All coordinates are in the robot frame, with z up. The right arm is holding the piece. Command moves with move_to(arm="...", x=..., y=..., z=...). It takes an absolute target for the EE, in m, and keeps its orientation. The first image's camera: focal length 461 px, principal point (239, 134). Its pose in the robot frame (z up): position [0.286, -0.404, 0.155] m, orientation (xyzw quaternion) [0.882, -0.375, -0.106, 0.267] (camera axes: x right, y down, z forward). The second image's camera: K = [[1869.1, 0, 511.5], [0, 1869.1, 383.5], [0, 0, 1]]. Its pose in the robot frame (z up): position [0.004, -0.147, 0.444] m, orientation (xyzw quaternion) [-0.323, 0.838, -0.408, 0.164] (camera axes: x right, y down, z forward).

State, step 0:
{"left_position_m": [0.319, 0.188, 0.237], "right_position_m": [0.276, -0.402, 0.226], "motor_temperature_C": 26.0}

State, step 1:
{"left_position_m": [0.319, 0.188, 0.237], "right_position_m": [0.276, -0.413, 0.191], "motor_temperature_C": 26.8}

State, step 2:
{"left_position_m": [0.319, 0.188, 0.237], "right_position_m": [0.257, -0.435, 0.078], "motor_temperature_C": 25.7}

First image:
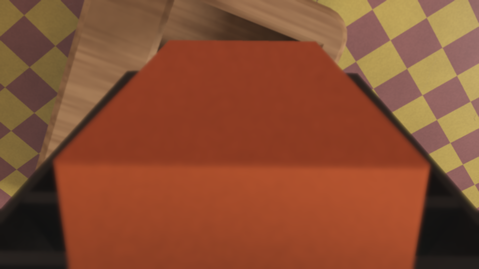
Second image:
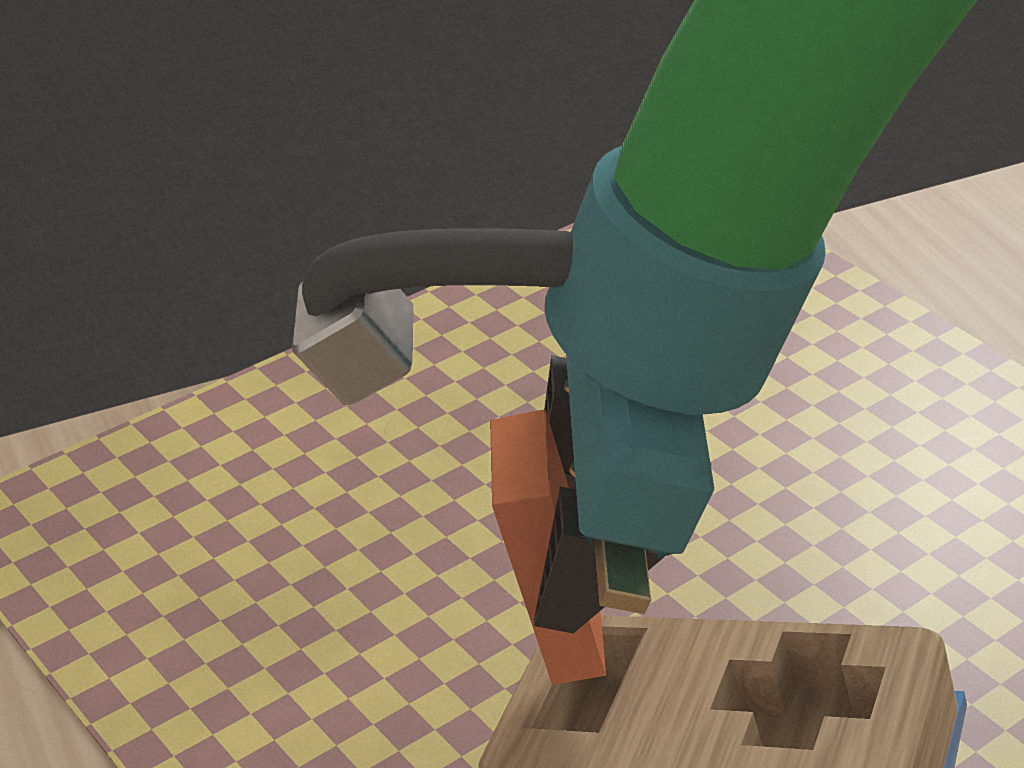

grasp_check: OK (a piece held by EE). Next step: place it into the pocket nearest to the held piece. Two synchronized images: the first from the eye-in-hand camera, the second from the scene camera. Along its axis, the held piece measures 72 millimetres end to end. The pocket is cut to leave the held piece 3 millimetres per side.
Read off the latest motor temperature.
25.7 C
